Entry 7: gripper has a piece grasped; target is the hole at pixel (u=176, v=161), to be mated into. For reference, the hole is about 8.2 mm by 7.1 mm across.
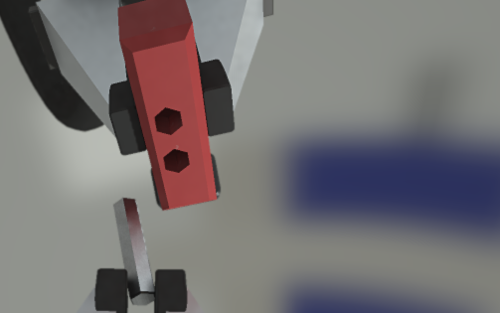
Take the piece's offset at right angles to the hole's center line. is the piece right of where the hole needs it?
no

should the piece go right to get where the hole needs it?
yes

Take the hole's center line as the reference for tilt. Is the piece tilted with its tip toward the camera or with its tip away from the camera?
It's tilted 10° with its tip toward the camera.

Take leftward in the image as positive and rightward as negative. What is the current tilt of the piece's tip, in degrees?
5°

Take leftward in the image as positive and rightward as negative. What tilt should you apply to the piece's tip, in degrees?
-5°

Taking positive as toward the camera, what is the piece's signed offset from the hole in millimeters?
-11.6 mm
